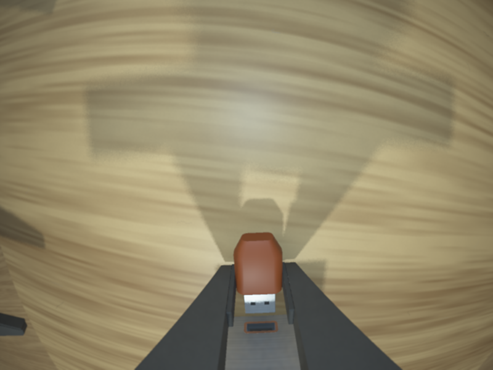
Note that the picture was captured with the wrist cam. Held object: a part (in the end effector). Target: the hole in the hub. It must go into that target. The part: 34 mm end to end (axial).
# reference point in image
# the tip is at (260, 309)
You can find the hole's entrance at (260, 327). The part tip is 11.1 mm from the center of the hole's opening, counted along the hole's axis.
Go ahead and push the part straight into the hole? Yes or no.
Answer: Yes. It's lined up and straight, so guide it straight in.

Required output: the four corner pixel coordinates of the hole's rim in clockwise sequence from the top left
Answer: (246, 323), (274, 322), (275, 330), (246, 331)

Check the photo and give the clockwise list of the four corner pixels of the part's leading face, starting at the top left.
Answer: (245, 306), (274, 305), (275, 312), (245, 313)

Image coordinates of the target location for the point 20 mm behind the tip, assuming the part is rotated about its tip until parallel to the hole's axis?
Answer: (258, 270)

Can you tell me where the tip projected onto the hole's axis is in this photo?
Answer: (260, 309)

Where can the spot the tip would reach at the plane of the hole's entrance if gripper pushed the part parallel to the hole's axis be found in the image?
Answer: (260, 327)
